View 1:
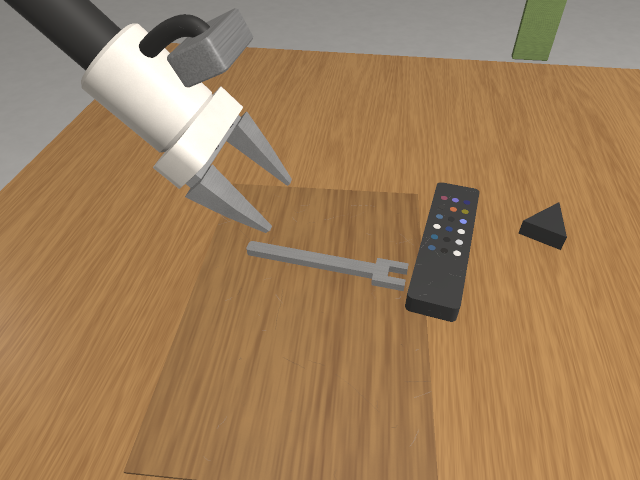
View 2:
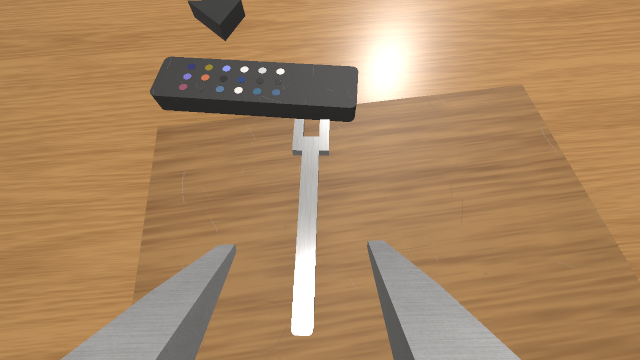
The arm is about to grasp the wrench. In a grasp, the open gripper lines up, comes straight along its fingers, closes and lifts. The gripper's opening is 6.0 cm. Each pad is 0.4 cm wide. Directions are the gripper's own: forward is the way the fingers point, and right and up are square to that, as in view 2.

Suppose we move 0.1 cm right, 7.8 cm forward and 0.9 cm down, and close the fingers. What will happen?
It slips out as the fingers close.
